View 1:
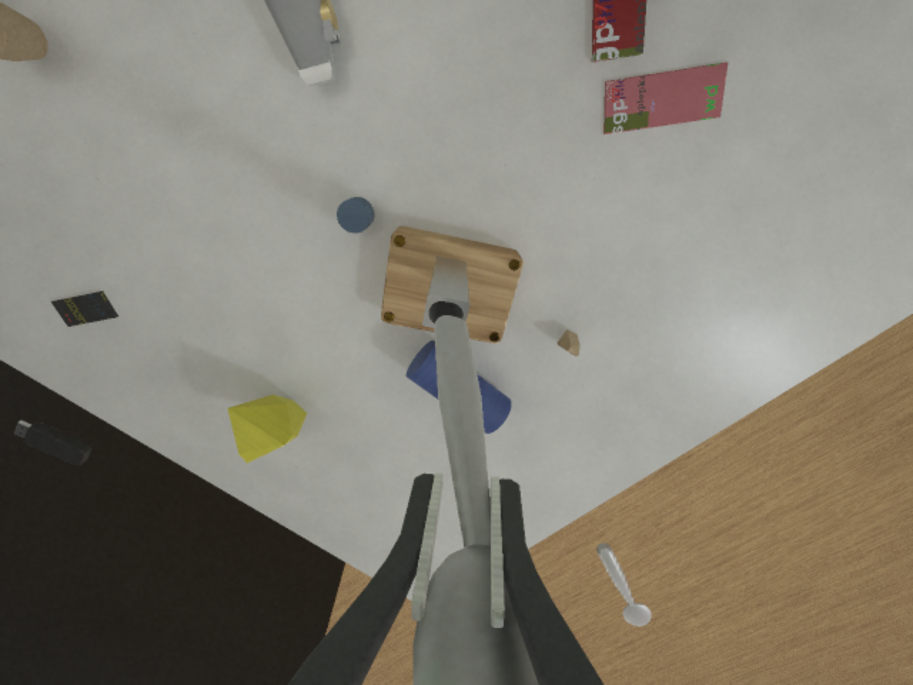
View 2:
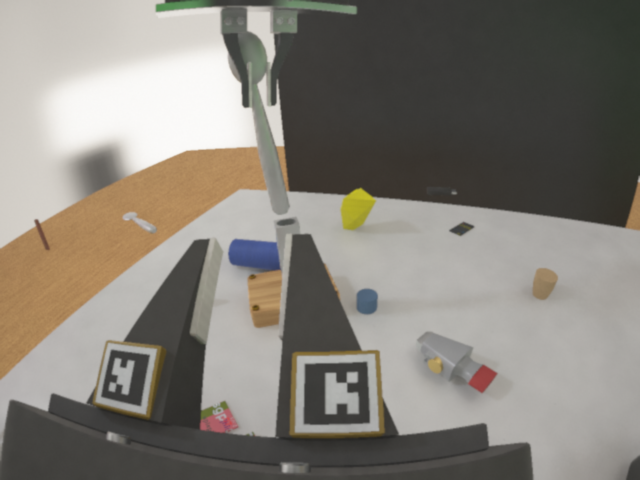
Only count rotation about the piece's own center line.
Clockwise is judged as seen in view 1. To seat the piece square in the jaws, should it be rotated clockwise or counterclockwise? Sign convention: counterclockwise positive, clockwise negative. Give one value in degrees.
20
